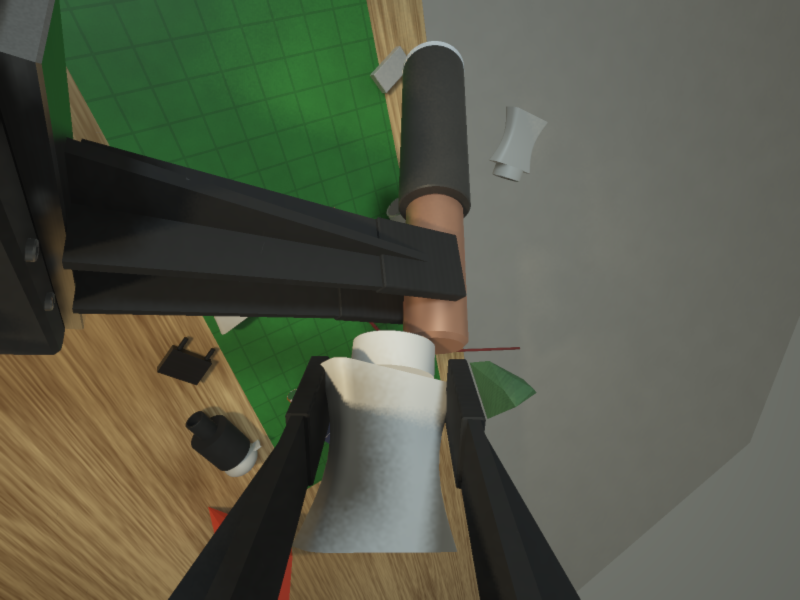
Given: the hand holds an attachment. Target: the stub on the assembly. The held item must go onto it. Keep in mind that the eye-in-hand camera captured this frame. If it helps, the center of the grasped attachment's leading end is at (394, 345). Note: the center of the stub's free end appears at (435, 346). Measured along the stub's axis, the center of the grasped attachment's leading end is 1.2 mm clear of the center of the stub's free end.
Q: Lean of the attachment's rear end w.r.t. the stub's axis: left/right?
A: Left
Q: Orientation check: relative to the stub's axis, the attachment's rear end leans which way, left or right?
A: Left
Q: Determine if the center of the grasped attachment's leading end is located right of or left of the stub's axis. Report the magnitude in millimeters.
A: 16 mm left
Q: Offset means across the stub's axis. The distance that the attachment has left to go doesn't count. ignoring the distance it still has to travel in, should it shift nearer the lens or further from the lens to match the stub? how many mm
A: further from the lens, 5 mm
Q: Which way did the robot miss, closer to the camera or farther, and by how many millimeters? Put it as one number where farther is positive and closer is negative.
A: -5 mm
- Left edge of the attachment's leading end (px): (353, 343)
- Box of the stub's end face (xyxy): [407, 337, 463, 354]
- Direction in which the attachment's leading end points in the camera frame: [0.06, -0.90, 0.43]
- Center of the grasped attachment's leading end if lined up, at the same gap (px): (435, 349)
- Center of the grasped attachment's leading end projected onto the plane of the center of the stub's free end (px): (394, 342)
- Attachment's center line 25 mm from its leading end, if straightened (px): (391, 412)
